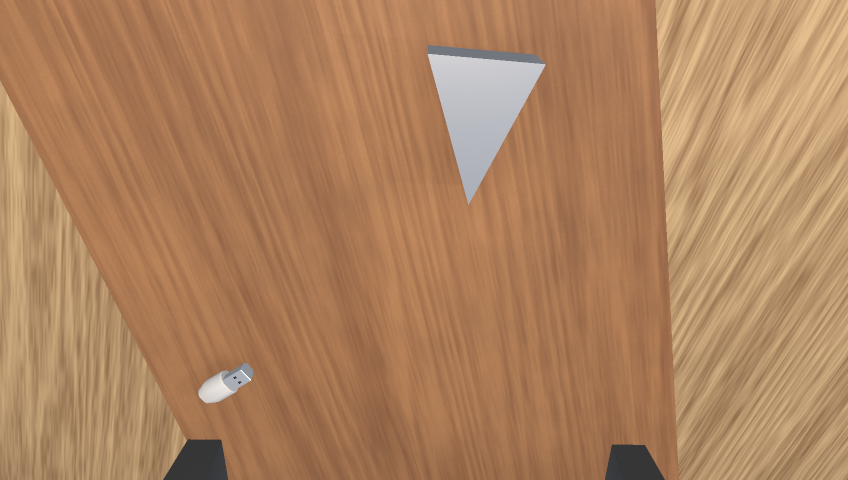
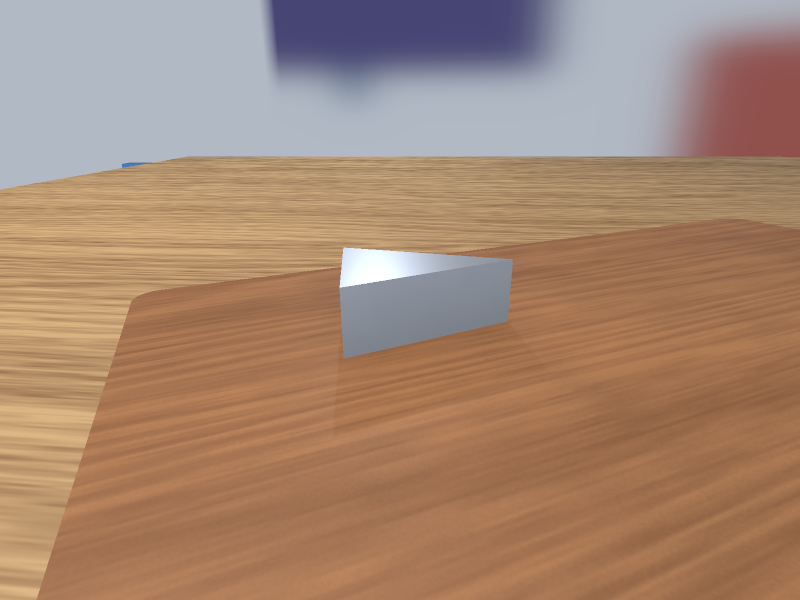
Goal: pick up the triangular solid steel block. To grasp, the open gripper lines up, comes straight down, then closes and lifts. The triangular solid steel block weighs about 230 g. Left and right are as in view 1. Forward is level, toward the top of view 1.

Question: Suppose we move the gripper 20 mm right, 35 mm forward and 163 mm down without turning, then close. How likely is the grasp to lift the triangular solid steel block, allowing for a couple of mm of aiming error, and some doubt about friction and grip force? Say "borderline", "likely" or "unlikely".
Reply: likely

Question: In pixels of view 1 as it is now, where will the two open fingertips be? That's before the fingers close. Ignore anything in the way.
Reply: (386, 83) and (555, 86)

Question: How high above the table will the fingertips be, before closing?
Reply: 8 mm
